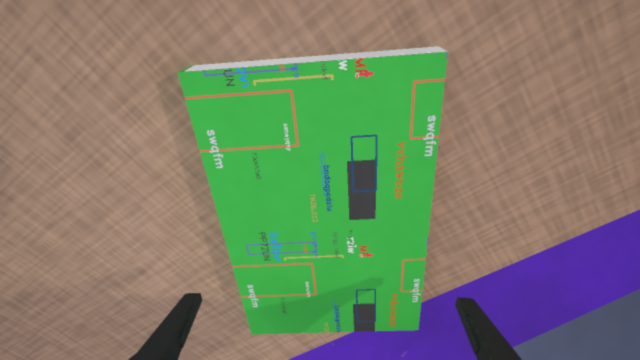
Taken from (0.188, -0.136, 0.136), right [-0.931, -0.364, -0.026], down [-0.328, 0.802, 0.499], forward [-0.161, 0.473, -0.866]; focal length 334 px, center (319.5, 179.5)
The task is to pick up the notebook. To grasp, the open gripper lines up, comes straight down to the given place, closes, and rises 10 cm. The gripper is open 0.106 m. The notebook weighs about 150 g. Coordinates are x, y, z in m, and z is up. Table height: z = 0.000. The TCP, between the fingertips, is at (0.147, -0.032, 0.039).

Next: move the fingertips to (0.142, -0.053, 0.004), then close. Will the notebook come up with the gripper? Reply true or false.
false

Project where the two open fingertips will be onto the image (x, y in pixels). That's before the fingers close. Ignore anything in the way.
(245, 212) and (465, 214)

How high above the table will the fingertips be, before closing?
0.004 m
